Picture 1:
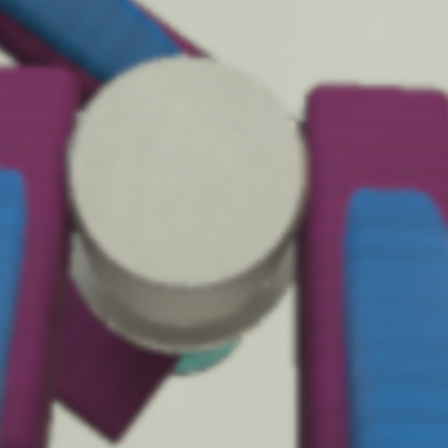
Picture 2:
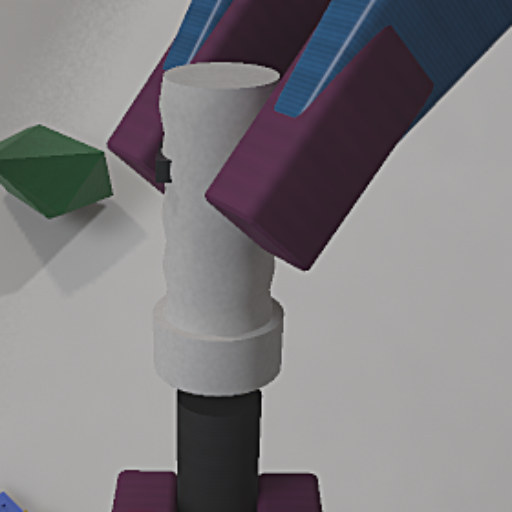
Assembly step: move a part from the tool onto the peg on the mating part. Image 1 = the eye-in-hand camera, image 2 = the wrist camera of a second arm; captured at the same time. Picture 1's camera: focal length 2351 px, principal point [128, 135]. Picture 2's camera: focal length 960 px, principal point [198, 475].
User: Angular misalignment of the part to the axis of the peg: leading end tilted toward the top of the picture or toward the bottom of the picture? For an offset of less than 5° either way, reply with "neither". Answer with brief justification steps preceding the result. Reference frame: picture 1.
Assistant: Leading end at [183, 234]
30 mm back along its center line: [185, 190]
If it were straight, that would be at [186, 190]
The difference has a component of 0.5 px toward the top of the picture
At about 14.87 px/mm, that's 0.5 / 14.87 = 0.0 mm
Its rear end leans asin(0.0 / 30) = 0° that way
Final answer: neither

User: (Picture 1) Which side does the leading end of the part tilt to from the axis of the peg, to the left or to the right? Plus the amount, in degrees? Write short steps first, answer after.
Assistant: Leading end at [183, 234]
30 mm back along its center line: [185, 190]
If it were straight, that would be at [186, 190]
The difference has a component of 0.3 px to the left
At about 14.97 px/mm, that's 0.3 / 14.97 = 0.0 mm
Its rear end leans asin(0.0 / 30) = 0° that way
Final answer: 0°
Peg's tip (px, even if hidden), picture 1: [183, 244]
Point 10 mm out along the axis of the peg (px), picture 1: [183, 232]
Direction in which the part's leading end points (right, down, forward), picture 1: [0.02, 0.14, 0.99]
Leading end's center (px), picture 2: [217, 365]
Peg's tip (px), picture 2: [218, 394]
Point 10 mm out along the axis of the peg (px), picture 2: [219, 334]
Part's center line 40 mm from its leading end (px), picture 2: [221, 79]
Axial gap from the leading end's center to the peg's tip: 5.0 mm
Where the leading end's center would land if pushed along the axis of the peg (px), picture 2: [217, 395]
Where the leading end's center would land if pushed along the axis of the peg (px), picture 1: [183, 240]

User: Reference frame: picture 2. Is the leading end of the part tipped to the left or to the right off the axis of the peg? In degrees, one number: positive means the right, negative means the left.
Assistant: 0

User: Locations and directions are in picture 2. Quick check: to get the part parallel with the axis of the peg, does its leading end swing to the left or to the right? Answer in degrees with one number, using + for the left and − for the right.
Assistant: 0
